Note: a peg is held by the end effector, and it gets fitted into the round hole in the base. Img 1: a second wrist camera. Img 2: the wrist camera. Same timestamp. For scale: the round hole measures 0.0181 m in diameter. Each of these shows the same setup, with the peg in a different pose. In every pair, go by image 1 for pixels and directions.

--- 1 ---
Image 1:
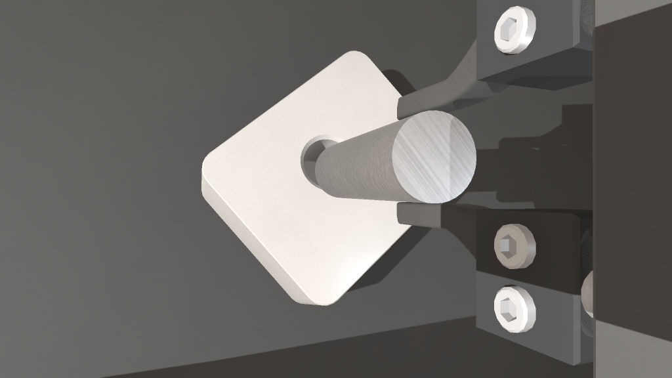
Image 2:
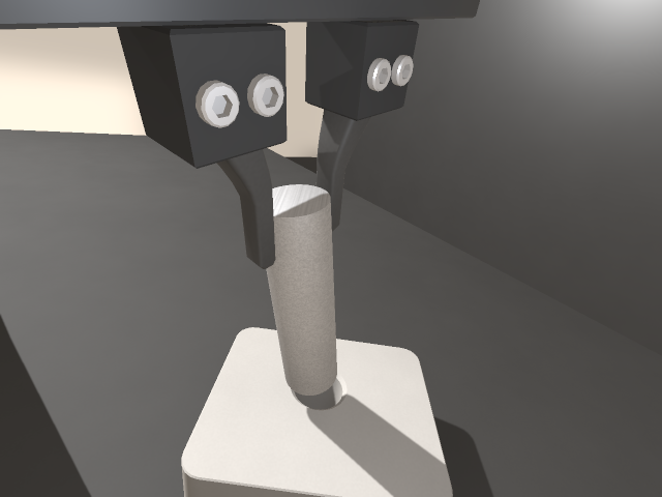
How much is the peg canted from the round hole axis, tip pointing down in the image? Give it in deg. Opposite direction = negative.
-13
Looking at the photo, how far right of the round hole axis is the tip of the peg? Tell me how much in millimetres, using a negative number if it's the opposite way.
+0.9
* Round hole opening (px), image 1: (329, 162)
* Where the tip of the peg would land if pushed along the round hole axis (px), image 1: (331, 179)

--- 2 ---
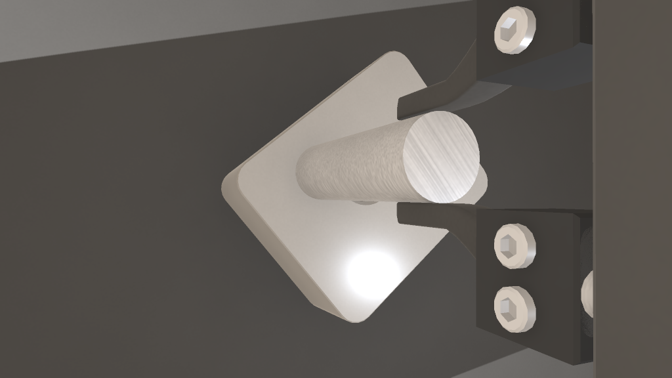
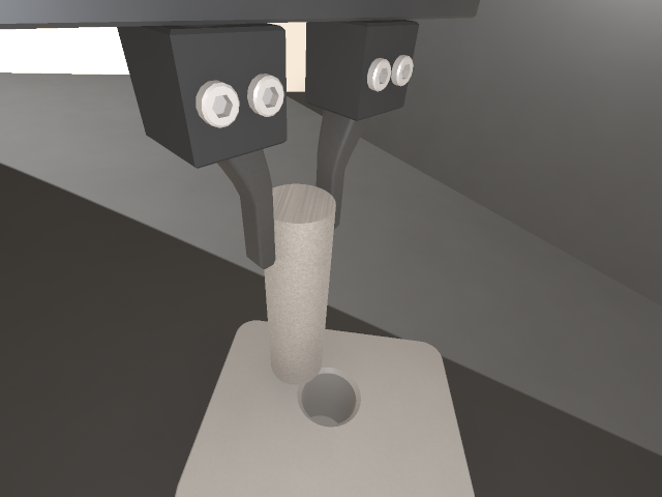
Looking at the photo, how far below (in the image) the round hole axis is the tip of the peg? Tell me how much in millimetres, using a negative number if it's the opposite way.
-4.6
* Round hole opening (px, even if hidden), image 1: (365, 174)
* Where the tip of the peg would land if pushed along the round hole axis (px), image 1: (320, 172)

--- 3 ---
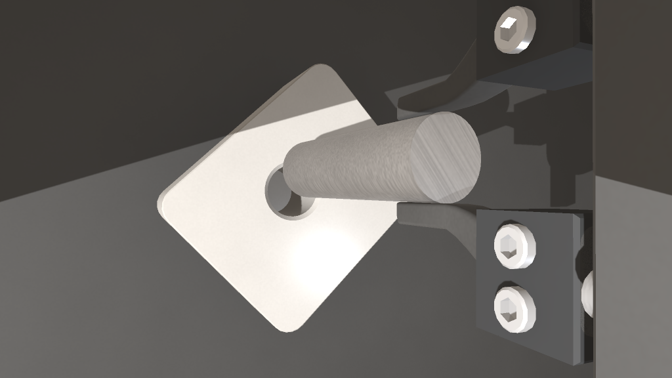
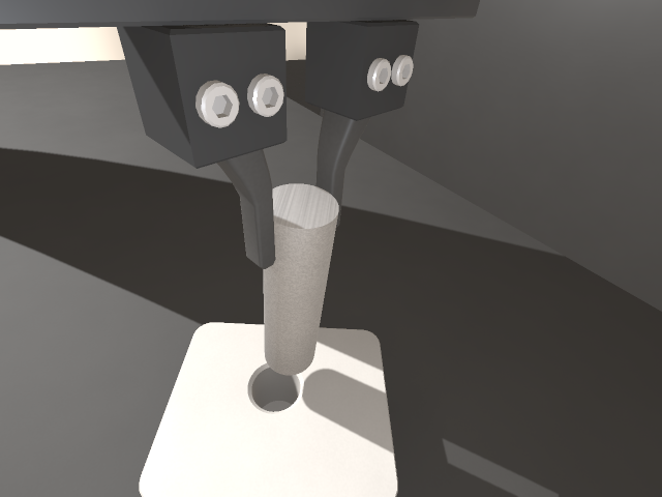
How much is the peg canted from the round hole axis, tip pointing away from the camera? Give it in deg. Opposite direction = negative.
-4
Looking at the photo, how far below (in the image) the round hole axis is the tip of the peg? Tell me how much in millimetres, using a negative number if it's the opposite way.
-6.7
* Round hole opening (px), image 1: (293, 190)
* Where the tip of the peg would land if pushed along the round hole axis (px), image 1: (293, 171)

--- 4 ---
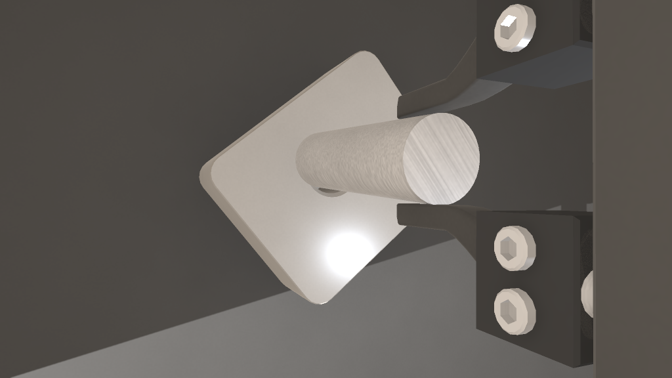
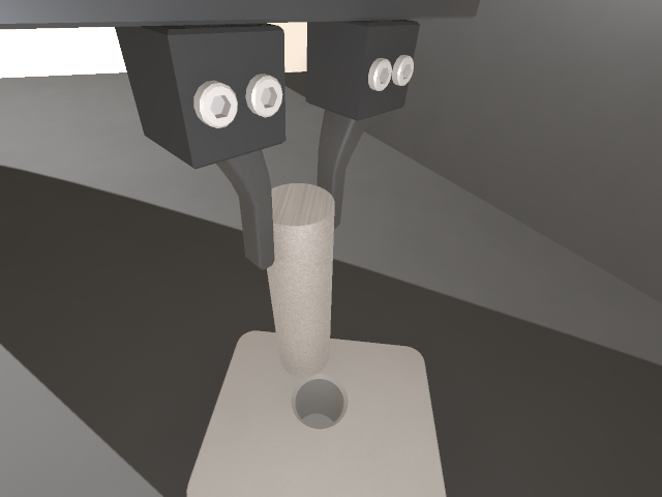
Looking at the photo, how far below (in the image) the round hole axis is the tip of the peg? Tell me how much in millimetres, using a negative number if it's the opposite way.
-3.4
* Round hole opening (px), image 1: (332, 168)
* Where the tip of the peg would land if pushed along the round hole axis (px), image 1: (305, 163)

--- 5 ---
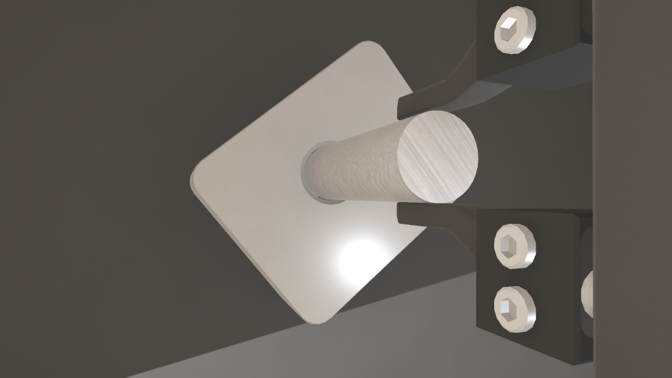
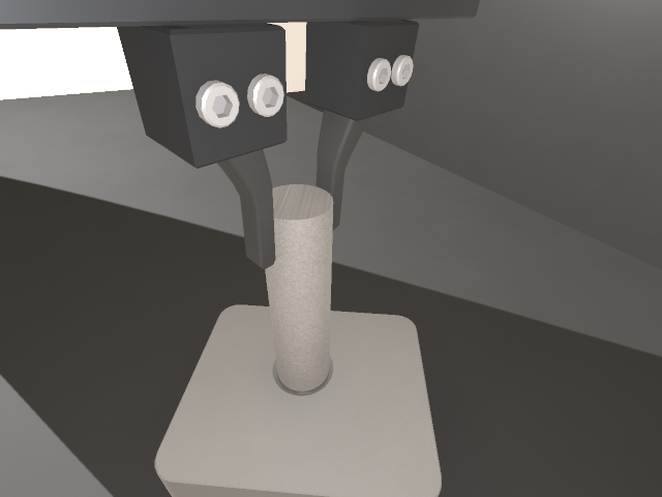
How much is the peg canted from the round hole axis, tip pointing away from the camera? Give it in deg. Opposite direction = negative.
0
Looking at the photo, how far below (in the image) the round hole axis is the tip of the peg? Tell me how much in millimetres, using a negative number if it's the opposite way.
0.0
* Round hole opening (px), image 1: (331, 172)
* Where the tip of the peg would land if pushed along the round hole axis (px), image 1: (331, 172)
